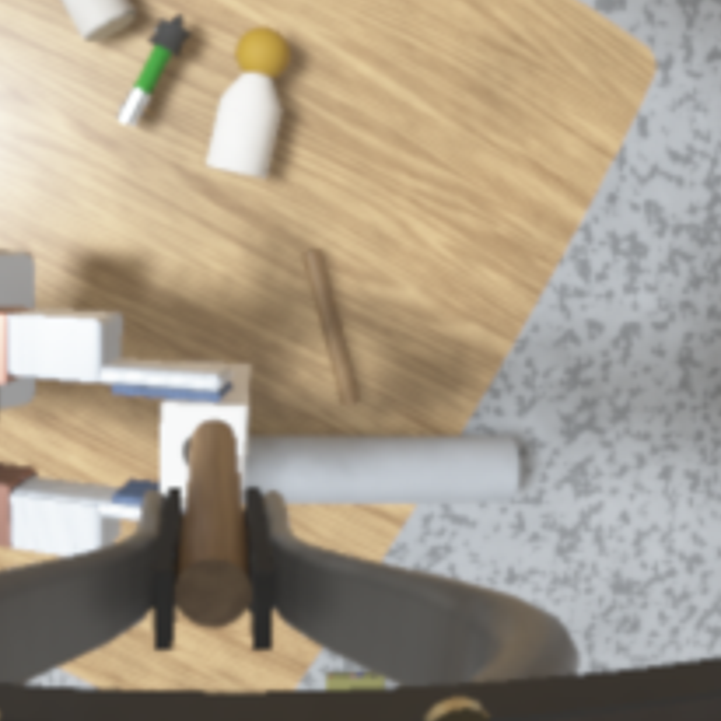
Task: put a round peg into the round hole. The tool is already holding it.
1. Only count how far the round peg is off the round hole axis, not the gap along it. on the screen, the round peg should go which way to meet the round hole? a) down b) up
a

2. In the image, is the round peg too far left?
No

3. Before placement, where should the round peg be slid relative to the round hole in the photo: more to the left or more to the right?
It should be slid more to the left.

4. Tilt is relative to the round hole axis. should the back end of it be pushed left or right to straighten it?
left

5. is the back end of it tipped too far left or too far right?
right
